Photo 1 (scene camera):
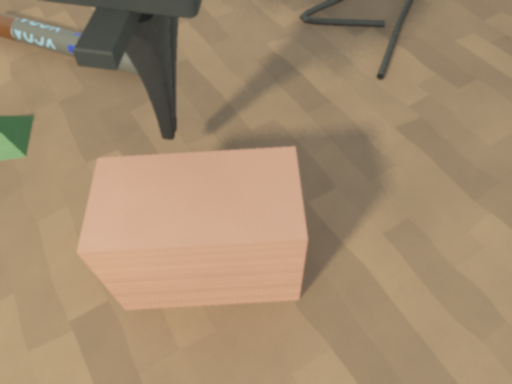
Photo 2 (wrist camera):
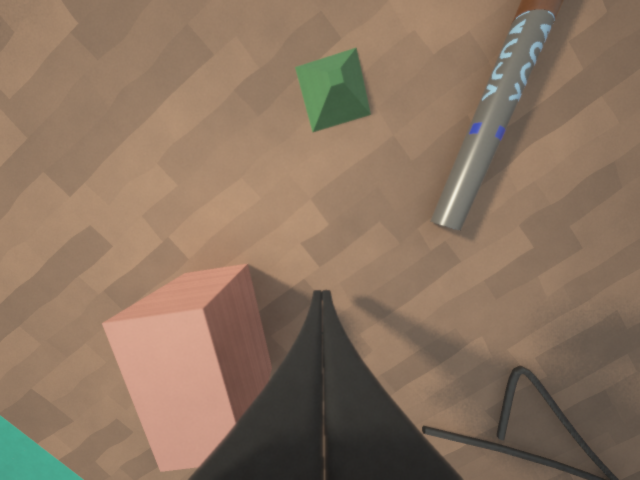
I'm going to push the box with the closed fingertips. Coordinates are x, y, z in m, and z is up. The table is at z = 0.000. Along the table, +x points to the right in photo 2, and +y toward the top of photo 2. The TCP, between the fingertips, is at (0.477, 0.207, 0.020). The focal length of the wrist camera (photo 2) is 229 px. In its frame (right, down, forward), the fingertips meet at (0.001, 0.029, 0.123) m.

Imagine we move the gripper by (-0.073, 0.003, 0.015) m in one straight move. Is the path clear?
No.

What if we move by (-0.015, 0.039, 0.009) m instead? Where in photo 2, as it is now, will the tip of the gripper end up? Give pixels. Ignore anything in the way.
(289, 224)
